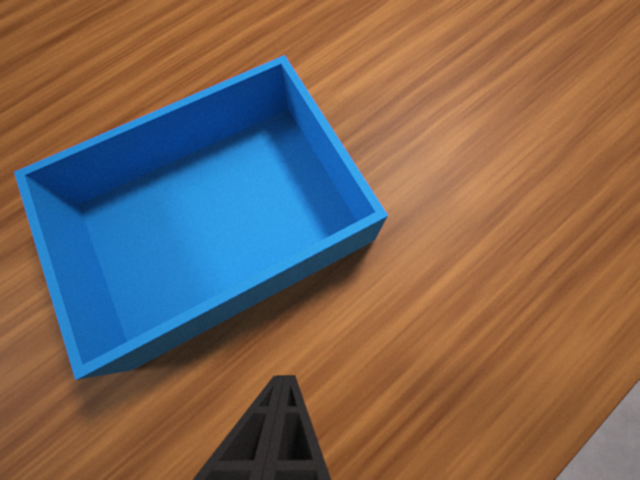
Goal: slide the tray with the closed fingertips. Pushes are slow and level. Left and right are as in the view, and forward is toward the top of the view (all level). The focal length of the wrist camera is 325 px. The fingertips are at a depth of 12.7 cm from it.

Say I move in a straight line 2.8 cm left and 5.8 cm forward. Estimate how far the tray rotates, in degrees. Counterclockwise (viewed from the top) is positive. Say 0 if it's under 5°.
0

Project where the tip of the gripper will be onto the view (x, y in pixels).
(226, 248)

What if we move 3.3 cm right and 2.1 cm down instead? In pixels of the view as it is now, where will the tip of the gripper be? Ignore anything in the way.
(363, 385)

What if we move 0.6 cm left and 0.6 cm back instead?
(269, 410)
